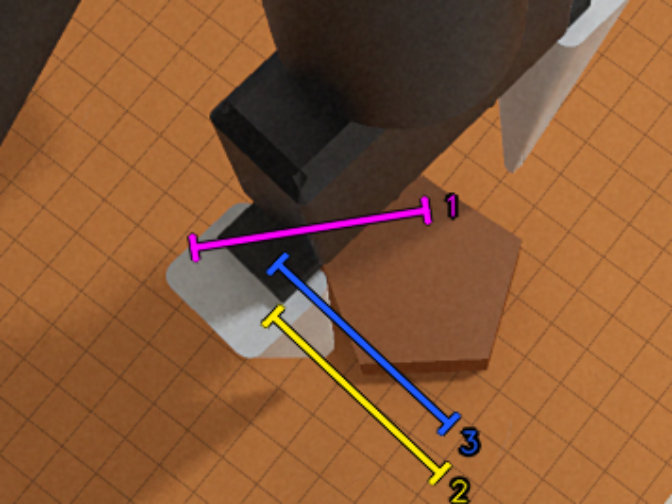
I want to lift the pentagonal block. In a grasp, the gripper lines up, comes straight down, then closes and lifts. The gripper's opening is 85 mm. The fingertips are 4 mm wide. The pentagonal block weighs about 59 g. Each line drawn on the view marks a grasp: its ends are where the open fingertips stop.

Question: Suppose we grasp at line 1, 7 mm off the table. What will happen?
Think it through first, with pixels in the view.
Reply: Open fingertips: (194, 247) and (426, 210)
Way in: a finger hits the pentagonal block at (426, 194).
Answer: A finger hits the pentagonal block on the way in.
